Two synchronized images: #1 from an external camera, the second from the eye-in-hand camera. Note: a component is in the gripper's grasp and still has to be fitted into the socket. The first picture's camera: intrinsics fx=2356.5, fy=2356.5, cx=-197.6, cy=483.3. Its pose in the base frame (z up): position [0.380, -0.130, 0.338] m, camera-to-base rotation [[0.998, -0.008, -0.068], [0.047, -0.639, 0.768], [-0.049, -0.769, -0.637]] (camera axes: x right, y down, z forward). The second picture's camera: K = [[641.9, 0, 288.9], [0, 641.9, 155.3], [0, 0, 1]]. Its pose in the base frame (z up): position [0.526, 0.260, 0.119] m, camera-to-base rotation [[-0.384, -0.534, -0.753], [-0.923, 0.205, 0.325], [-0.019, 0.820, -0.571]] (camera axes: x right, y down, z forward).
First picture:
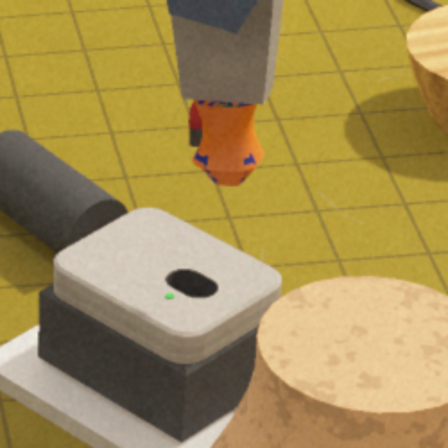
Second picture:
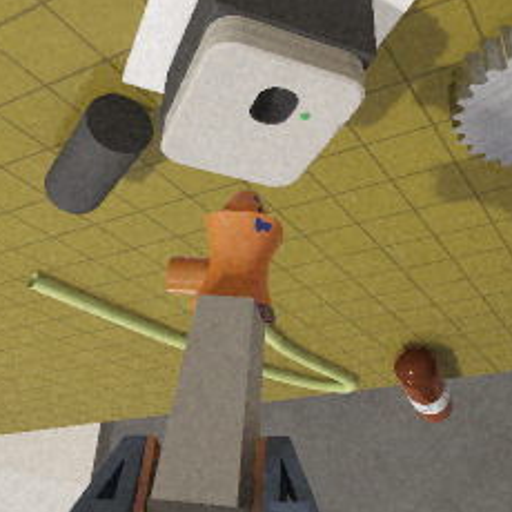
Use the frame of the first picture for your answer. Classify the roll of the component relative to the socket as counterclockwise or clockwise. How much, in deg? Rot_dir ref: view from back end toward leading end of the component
Counterclockwise, 27°
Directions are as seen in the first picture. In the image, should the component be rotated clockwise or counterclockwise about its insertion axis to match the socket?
clockwise
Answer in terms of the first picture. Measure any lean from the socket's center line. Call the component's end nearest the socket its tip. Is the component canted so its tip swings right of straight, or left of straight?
Right
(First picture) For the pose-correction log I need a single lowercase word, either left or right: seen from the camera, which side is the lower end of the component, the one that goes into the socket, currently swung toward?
right
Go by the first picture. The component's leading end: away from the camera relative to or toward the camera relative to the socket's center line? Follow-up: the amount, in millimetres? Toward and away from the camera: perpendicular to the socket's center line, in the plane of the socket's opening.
Away, 2.0 mm
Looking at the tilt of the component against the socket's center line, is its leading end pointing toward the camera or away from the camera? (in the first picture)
Toward
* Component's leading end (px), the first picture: [228, 181]
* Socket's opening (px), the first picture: [191, 283]
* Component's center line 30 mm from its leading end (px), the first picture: [227, 52]
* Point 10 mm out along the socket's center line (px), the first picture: [194, 246]
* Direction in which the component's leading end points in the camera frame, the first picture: [0.11, 0.83, 0.55]
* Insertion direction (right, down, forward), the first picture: [0.05, 0.77, 0.64]
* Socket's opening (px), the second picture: [273, 106]
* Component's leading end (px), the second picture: [248, 198]
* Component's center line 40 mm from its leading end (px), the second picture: [217, 438]
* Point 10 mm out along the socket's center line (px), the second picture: [272, 145]
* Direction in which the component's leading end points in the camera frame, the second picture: [0.09, -0.87, 0.49]
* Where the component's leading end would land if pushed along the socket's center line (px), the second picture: [255, 89]
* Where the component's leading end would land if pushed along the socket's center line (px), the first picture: [220, 279]
